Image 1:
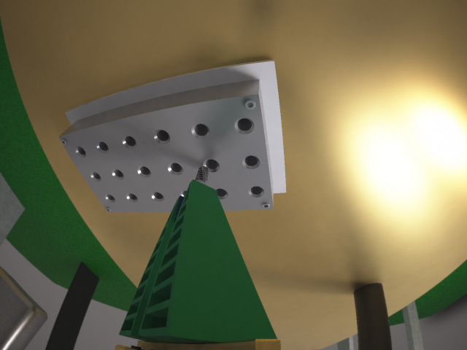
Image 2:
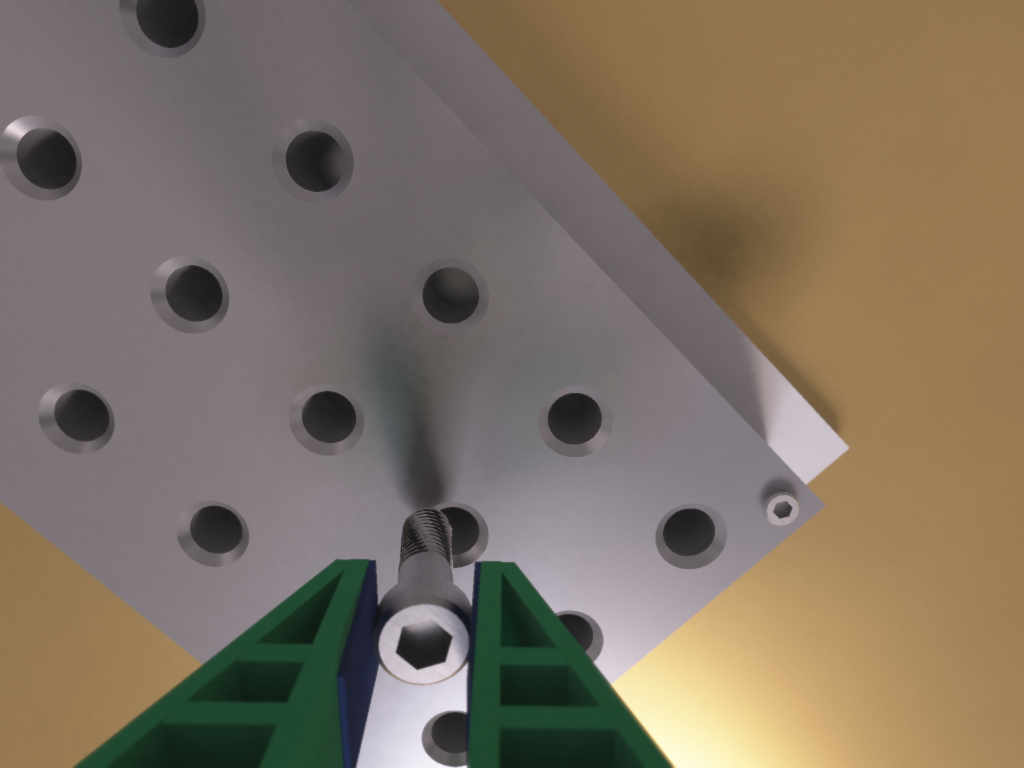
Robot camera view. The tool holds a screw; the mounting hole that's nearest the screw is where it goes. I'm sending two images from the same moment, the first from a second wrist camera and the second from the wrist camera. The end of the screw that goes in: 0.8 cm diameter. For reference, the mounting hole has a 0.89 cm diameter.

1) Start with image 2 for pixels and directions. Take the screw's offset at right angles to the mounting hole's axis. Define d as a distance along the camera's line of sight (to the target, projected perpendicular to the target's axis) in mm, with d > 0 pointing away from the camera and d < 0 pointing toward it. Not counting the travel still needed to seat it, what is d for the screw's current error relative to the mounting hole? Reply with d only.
-2.1
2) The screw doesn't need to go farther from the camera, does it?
Yes, it does.
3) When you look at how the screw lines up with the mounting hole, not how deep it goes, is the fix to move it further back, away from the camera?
Yes
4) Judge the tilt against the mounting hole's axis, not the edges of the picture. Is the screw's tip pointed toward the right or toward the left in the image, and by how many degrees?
Toward the left, 5°
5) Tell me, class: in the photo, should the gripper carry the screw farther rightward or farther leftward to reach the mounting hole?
It should carry it farther rightward.
